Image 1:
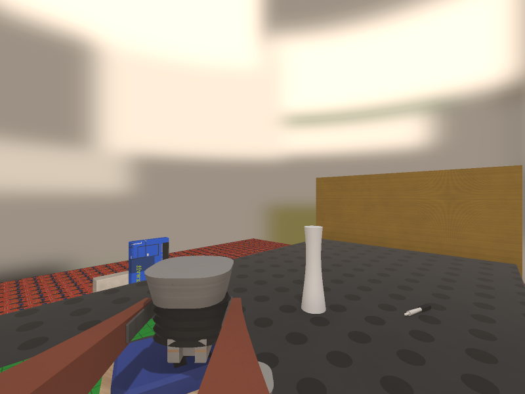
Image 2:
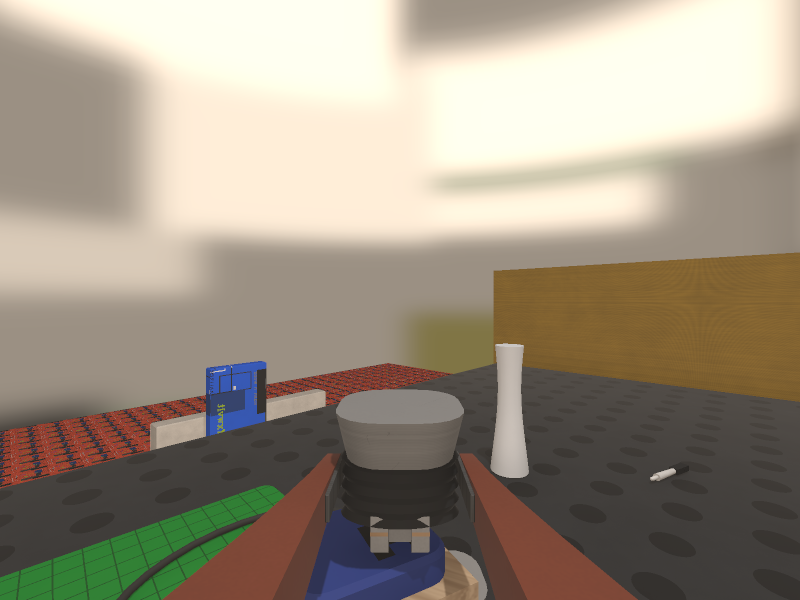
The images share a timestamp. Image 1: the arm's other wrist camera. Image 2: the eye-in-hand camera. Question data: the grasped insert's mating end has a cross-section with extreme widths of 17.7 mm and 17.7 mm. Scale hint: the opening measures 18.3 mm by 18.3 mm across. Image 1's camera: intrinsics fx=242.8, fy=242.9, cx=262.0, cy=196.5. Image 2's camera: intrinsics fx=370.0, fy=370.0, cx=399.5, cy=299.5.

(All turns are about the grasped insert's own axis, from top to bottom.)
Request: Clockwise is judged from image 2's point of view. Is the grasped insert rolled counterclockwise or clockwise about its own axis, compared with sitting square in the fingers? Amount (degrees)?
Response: 0°
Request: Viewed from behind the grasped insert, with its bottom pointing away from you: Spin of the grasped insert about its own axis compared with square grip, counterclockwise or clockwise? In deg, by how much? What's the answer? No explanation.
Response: 0°
